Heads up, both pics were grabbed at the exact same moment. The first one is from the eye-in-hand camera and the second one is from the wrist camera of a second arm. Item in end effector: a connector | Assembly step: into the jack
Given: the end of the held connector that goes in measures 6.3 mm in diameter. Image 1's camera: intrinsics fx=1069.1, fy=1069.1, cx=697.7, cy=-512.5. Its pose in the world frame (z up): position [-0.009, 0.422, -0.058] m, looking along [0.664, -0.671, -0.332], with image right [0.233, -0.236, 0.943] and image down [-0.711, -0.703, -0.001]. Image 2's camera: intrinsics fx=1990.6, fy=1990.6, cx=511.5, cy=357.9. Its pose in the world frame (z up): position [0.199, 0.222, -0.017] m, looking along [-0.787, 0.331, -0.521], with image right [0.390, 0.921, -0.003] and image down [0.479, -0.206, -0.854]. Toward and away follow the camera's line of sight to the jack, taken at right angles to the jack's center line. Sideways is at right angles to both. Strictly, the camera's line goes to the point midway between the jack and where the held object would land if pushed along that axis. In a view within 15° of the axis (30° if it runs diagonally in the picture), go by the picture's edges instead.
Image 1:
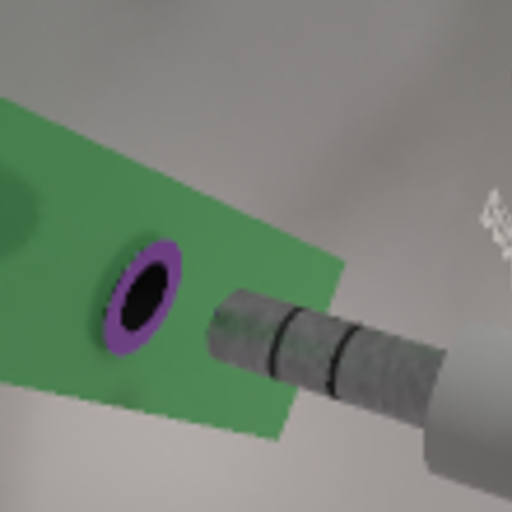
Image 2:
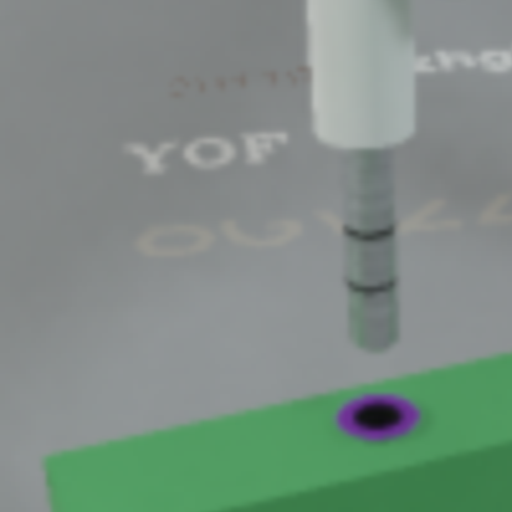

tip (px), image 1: (222, 321)
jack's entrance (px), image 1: (144, 296)
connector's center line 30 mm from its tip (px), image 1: (457, 396)
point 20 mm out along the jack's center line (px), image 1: (287, 342)
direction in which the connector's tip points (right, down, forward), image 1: [-0.94, 0.00, 0.33]
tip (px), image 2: (374, 342)
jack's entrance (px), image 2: (377, 416)
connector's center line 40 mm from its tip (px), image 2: (361, 49)
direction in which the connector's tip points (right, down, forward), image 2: [0.00, 0.85, 0.52]
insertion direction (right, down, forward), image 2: [0.00, 0.85, 0.52]
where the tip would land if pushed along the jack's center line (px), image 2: (377, 416)
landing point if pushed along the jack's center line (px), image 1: (144, 296)
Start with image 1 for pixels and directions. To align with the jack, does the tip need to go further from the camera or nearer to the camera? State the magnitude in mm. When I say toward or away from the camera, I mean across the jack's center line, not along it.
0 mm
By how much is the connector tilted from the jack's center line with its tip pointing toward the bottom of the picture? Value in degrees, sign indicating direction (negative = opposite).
+0.1
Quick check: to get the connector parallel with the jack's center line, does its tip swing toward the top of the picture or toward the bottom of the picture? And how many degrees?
up, 0.1°
